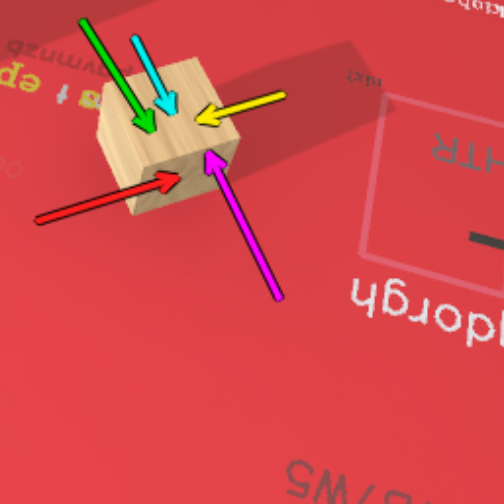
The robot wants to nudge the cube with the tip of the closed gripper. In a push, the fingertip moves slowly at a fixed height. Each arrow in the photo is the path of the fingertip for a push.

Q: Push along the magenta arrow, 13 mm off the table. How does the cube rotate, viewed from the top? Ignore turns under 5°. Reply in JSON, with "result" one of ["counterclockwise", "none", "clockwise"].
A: {"result": "counterclockwise"}
